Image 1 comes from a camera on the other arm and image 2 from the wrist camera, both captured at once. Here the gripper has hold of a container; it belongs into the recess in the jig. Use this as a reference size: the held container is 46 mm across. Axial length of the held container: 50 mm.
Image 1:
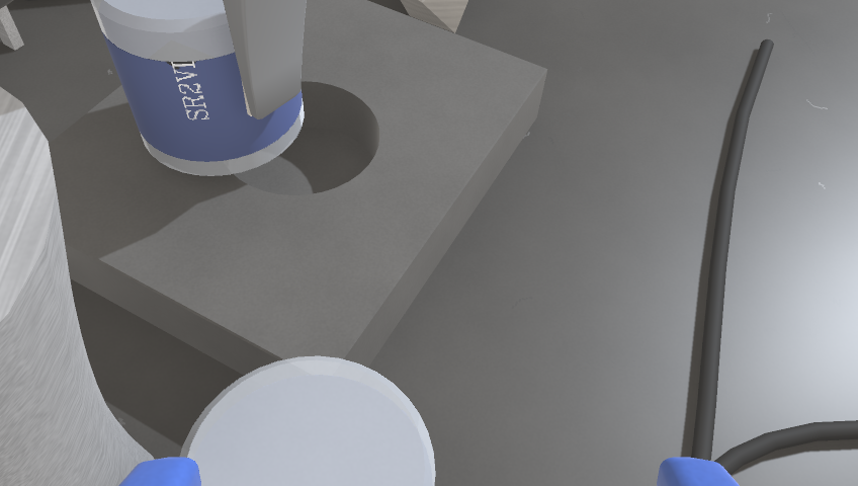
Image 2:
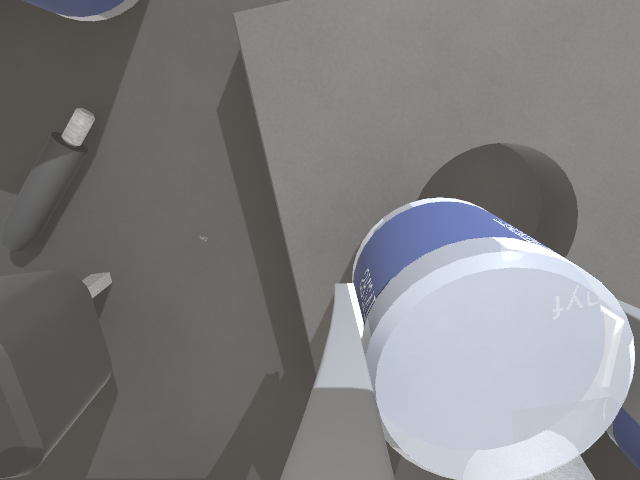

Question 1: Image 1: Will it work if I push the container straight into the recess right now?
Not yet. Move the container 20.6 mm to the right and 5.9 mm toward the viewer. Then push it straight in.
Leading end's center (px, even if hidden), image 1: [224, 123]
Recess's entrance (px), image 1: [299, 134]
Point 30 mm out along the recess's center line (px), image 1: [289, 52]
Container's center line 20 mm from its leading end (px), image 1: [210, 67]
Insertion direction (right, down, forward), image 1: [-0.05, 0.61, 0.79]
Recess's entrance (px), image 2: [493, 228]
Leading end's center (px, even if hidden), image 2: [432, 276]
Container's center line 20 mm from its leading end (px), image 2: [452, 307]
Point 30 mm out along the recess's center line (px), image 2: [550, 264]
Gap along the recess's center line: 2.9 mm
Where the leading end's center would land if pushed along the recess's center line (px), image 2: [430, 272]
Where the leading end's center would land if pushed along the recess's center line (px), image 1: [226, 130]
